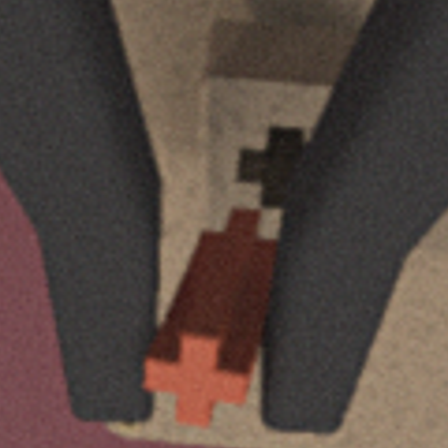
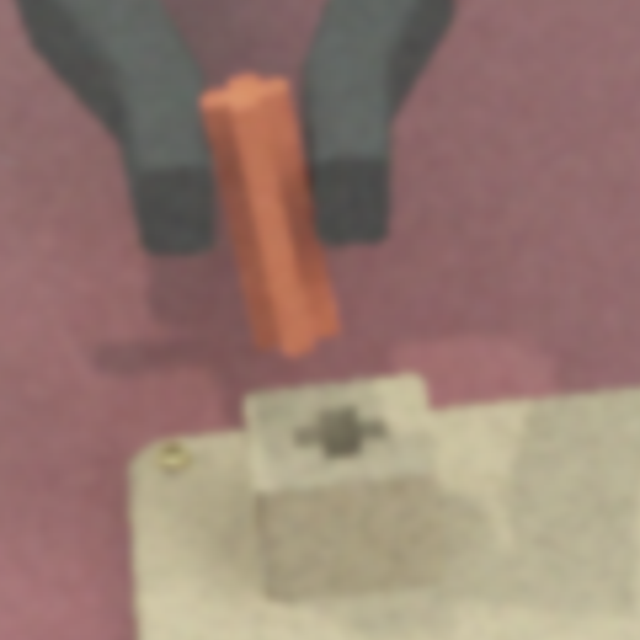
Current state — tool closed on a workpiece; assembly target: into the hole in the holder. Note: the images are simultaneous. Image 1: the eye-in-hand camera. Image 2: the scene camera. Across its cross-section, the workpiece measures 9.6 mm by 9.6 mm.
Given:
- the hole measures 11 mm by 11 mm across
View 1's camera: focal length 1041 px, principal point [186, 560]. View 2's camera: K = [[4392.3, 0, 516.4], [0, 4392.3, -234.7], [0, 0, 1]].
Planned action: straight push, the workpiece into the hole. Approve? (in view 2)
No. Swing the workpiece's back end 7 degrees right and 9 degrees toward the camera, pivoting on its tip. Shift the workpiece 4 mm right and 2 mm away from the camera. Then push it straight in.
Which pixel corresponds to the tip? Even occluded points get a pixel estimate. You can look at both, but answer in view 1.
[243, 247]
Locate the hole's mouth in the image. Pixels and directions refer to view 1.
[282, 169]
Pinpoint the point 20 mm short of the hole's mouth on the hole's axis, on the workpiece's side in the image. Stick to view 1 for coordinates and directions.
[277, 265]
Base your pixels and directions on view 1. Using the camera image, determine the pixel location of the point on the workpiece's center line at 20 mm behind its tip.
[213, 329]
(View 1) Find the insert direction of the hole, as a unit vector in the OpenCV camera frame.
[0.08, -0.77, 0.64]
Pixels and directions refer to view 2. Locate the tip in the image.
[297, 338]
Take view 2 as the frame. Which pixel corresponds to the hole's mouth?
[339, 432]
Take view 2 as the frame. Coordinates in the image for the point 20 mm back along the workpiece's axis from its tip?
[262, 177]
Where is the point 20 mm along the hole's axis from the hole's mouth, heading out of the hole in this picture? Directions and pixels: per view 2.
[327, 284]
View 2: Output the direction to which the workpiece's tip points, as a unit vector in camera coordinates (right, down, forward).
[0.19, 0.95, 0.26]
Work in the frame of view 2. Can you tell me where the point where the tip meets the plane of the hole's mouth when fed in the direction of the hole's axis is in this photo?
[307, 445]
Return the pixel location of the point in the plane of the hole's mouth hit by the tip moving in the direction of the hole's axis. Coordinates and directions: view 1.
[248, 180]
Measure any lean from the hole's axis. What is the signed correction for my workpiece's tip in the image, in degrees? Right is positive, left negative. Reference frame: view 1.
-6°
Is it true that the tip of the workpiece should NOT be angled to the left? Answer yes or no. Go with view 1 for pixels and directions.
no
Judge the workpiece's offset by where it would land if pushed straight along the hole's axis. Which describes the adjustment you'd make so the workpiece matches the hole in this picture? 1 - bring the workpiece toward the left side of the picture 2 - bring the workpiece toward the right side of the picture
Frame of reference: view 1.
2
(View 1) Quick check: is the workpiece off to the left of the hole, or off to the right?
It's off to the left.
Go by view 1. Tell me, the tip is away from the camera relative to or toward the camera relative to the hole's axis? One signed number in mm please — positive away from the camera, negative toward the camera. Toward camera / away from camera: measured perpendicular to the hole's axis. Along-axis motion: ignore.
2
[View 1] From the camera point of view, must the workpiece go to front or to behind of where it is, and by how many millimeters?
To front, 2 mm
